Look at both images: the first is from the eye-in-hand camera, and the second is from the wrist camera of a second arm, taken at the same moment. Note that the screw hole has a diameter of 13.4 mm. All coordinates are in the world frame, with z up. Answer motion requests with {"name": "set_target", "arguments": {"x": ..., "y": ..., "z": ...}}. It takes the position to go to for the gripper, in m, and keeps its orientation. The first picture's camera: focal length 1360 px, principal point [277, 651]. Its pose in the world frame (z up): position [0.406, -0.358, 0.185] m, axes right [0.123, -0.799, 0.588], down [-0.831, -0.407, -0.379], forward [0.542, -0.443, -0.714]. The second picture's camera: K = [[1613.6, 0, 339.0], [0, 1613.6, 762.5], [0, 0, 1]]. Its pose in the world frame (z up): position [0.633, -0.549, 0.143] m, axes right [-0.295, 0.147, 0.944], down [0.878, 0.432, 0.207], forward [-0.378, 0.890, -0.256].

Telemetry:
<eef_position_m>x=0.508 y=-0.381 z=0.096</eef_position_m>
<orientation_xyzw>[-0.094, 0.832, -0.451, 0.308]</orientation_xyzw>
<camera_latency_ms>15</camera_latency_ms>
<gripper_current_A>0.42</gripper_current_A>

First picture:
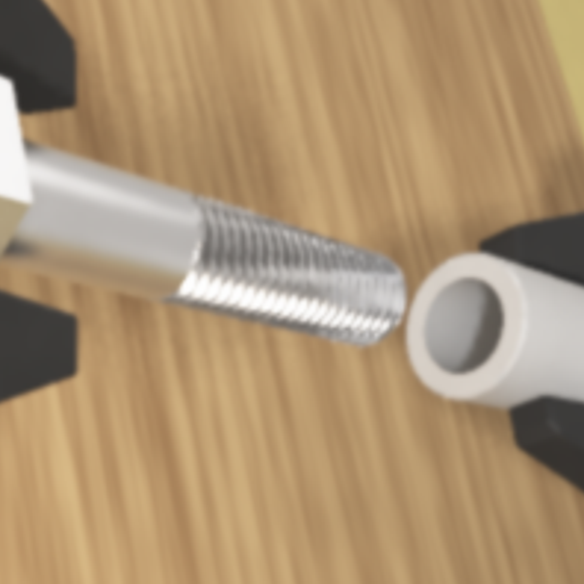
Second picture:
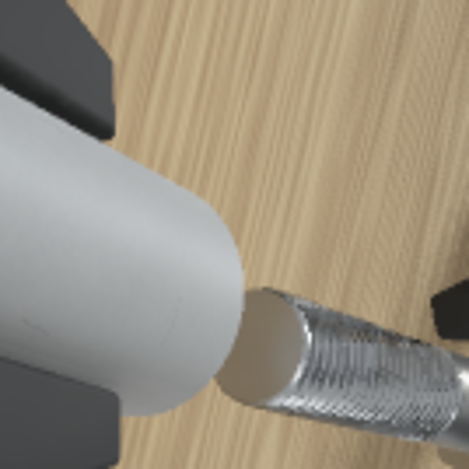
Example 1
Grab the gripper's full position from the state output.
x=0.508 y=-0.381 z=0.096
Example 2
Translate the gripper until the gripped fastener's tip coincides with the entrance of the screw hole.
{"name": "set_target", "arguments": {"x": 0.519, "y": -0.399, "z": 0.093}}
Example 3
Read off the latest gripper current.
0.42 A
